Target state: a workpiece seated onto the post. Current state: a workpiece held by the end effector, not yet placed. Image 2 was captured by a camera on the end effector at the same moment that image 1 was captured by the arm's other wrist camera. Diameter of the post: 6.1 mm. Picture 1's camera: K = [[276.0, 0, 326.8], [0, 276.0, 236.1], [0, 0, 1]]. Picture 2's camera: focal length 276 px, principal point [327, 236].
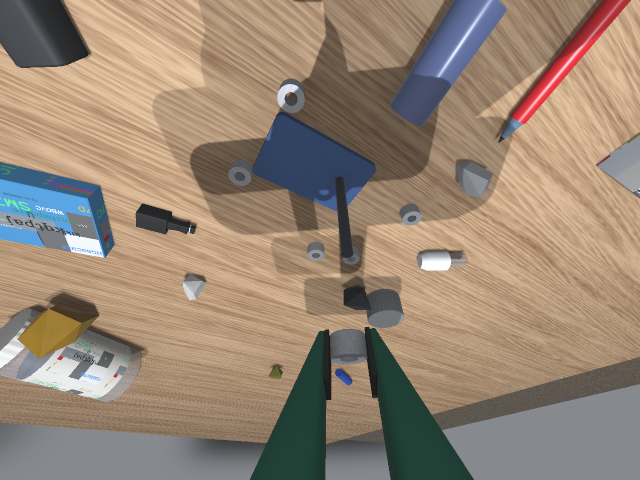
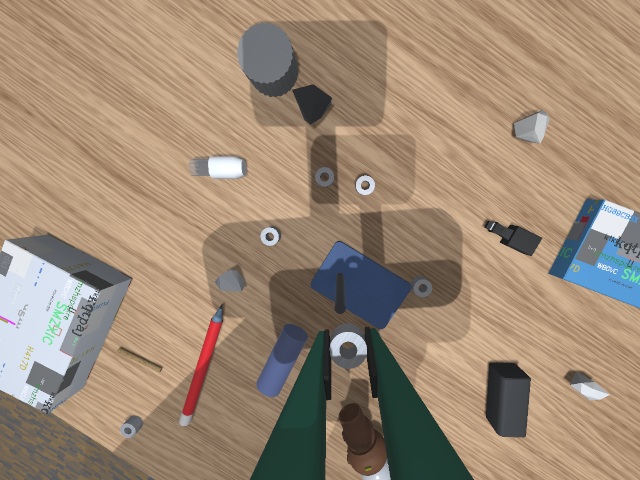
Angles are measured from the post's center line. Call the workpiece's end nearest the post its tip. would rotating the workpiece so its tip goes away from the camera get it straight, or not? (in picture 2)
no

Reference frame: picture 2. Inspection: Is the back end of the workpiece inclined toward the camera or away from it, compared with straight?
The back end is inclined 5.7° toward the camera.

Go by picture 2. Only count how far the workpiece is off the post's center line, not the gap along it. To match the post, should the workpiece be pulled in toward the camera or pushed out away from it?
Pushed out

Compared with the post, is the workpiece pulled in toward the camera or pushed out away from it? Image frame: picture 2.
Pulled in

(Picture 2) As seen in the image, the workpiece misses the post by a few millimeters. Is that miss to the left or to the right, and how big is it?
To the right, 3 mm

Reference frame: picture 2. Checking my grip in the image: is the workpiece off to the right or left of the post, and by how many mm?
Right, 3 mm
